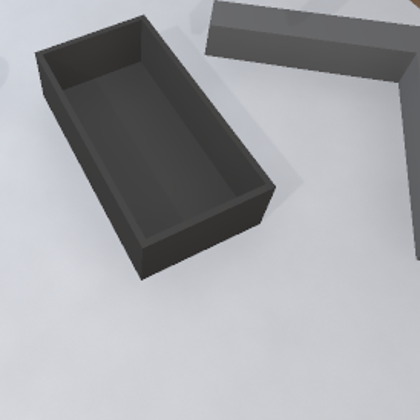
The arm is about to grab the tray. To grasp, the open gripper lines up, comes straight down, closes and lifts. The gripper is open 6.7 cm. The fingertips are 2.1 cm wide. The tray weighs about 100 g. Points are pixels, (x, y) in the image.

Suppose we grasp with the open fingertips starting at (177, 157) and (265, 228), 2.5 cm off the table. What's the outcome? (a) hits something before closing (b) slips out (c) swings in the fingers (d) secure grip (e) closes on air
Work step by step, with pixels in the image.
Way in: clear.
The fingers overlap it by 2.0 cm from their tips.
Width at the pads: 0.9 cm
Once gripped, the pads press on it head-on.
Weight: about 100 g
Center of mass: (142, 140), 8.1 cm horizontally from the middle of where it's gripped
The pads can hold that.
Answer: d
